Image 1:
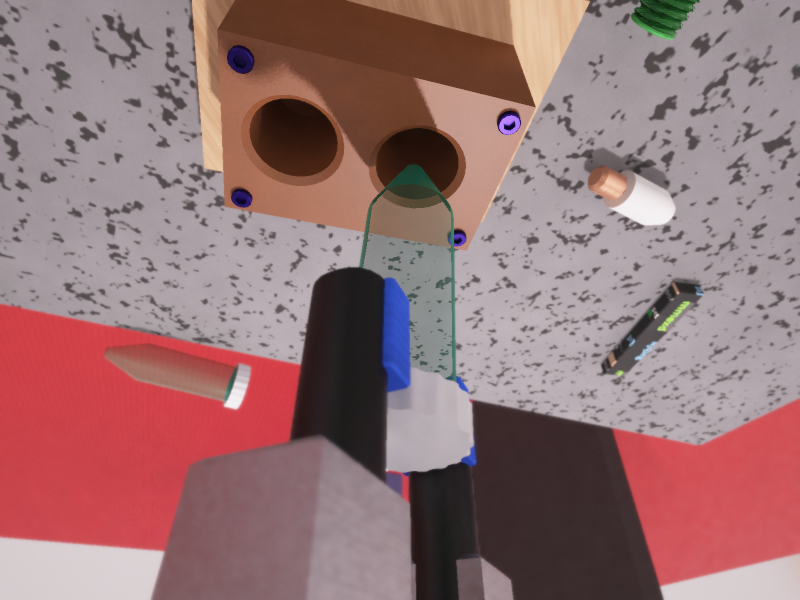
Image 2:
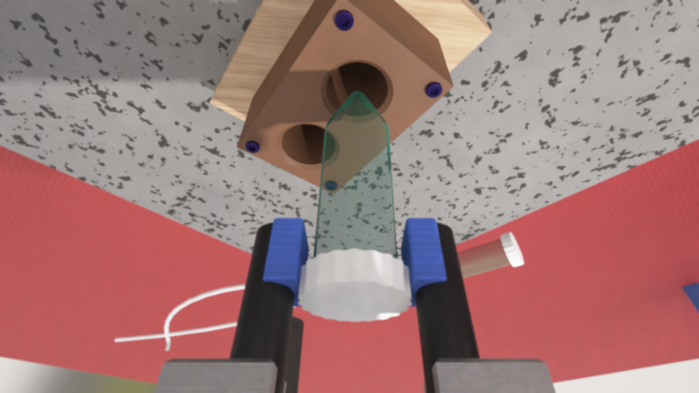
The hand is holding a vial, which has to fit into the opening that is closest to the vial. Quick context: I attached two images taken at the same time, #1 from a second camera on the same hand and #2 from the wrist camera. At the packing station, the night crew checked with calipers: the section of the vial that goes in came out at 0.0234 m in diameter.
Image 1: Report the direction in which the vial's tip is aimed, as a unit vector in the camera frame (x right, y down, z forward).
[0.06, -0.77, 0.63]

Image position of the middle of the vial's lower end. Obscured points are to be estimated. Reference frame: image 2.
(357, 97)

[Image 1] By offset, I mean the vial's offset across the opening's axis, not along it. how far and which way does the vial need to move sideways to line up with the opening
1 mm right

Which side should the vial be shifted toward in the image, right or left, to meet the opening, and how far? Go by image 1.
Right, 1 mm

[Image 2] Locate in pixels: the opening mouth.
(357, 93)

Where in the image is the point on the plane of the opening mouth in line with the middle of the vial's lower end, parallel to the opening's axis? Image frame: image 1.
(413, 171)

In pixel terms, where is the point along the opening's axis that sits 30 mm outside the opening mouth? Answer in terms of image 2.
(357, 144)

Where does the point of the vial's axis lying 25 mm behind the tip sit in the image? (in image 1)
(409, 229)

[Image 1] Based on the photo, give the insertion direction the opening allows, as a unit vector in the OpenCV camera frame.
[0.00, -0.76, 0.64]

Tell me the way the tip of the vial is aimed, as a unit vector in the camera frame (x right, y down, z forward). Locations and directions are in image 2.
[0.01, -0.80, 0.60]

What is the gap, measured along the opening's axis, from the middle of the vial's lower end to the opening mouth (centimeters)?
0.0 cm

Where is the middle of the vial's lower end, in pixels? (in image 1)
(413, 172)

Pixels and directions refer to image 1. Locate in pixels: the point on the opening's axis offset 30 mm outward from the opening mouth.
(419, 238)

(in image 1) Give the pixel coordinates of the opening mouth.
(417, 170)

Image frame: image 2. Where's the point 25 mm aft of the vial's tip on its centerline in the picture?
(356, 141)

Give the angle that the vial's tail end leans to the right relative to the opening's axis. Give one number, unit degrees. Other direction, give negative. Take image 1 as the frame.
-3

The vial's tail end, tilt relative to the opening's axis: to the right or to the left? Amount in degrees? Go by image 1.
Left, 3°

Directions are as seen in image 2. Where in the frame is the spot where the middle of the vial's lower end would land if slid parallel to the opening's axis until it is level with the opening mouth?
(357, 96)

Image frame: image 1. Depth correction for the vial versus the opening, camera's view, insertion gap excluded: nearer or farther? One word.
nearer

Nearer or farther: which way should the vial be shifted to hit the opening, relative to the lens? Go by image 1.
Nearer

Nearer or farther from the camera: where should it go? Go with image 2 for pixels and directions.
nearer

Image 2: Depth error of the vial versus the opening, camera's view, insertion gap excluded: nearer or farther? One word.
farther
